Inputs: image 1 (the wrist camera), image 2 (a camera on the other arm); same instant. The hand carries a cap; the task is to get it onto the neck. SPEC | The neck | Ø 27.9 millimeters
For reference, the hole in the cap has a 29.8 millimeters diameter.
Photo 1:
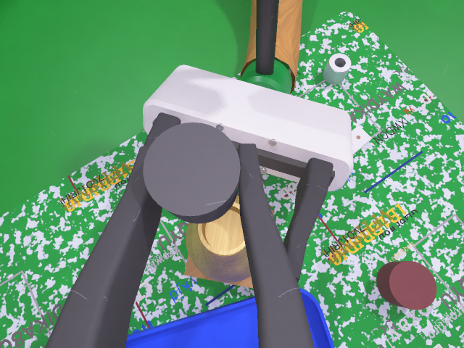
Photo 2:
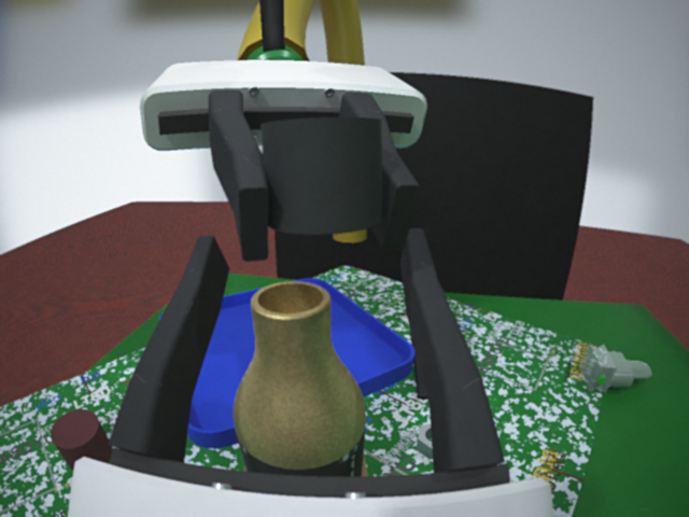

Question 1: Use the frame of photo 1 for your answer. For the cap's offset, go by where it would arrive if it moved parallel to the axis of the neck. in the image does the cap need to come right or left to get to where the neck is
right
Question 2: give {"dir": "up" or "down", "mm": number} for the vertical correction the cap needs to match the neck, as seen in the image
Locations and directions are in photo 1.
{"dir": "down", "mm": 14.1}
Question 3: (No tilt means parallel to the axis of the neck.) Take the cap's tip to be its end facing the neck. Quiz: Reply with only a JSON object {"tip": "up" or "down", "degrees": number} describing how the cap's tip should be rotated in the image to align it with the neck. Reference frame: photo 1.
{"tip": "down", "degrees": 2}
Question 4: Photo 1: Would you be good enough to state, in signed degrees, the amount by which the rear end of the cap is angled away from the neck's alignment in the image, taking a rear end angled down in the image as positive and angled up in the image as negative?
+2°
